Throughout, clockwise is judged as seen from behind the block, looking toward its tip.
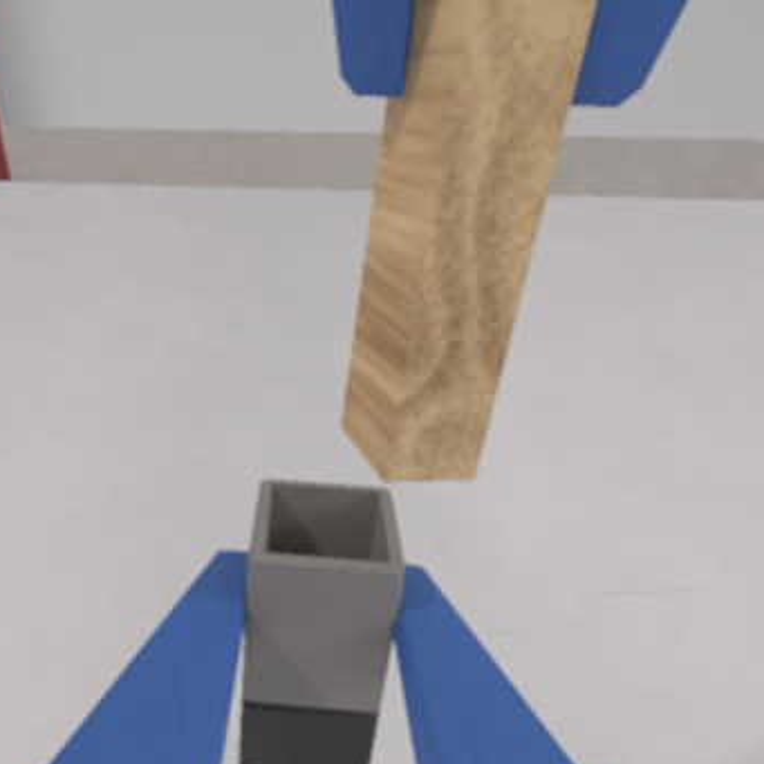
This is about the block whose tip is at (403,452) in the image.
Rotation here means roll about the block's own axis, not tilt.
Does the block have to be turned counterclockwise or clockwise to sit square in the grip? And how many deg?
Clockwise, 24°
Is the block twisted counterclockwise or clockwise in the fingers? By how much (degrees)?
Counterclockwise, 24°
